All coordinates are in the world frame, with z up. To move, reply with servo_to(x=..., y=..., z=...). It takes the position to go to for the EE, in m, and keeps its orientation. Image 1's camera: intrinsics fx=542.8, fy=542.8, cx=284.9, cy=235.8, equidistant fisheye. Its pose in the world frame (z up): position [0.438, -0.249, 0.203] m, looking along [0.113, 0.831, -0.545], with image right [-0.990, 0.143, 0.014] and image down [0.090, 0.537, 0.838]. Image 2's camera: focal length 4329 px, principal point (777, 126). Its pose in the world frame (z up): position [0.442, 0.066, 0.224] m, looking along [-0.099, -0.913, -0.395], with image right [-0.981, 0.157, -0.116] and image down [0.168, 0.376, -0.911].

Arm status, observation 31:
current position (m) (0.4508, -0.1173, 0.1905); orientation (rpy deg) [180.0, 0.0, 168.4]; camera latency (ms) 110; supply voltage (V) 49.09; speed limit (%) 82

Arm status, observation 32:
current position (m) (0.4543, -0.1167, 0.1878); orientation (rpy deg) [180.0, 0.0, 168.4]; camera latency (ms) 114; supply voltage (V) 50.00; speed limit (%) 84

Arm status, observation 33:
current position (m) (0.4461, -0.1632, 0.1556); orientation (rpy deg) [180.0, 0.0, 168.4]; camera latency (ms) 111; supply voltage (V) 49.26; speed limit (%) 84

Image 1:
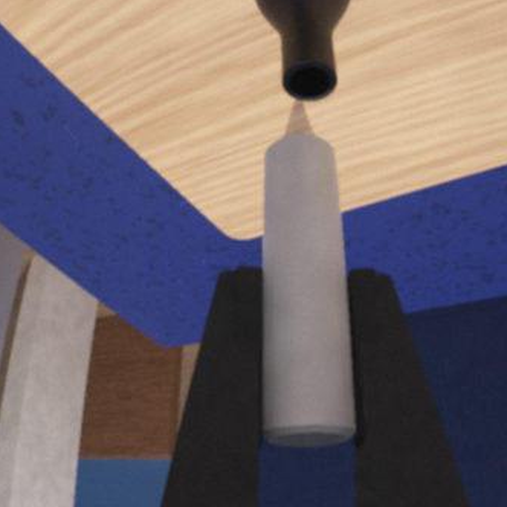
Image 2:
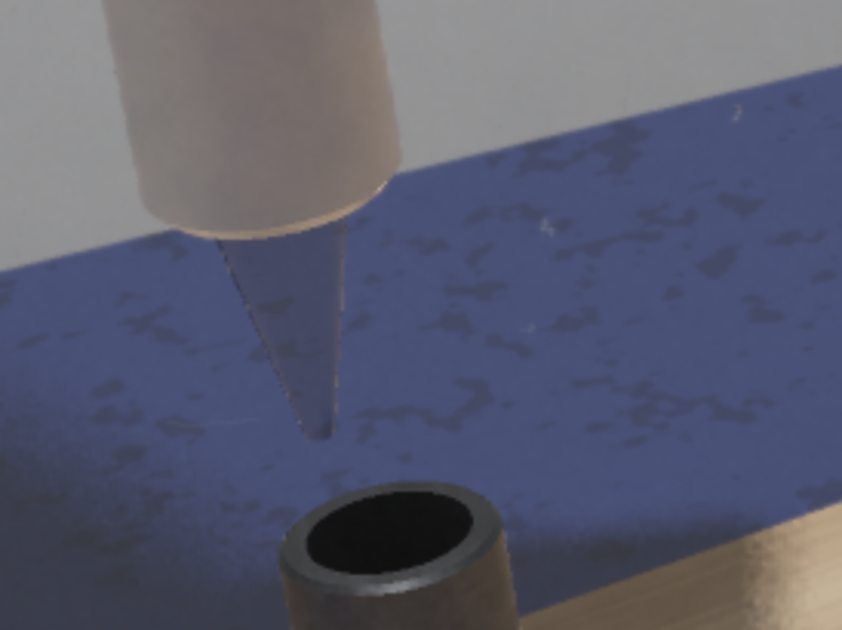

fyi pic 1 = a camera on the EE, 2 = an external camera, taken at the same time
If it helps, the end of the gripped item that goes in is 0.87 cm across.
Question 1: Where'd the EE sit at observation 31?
(0.4508, -0.1173, 0.1905)

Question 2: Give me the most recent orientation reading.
[180.0, 0.0, 168.4]

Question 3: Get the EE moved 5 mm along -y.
servo_to(x=0.4461, y=-0.1682, z=0.1556)
